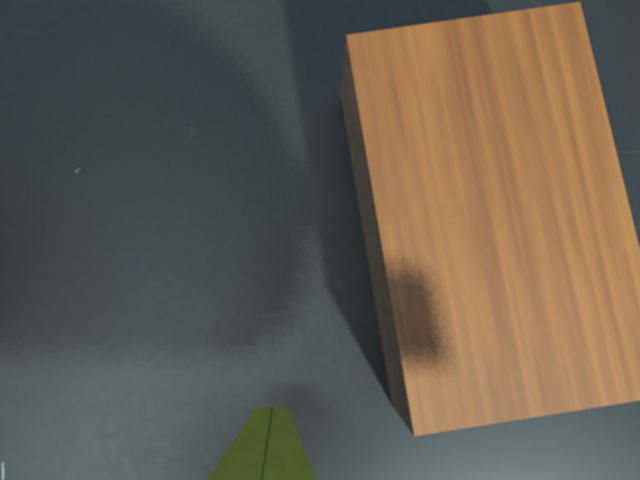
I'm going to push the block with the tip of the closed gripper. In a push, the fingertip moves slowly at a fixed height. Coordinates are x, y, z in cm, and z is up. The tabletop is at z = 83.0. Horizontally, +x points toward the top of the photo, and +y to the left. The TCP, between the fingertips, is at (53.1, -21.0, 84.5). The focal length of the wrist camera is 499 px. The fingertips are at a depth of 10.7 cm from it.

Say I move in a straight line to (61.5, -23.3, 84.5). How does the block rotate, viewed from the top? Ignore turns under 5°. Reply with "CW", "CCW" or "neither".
CW
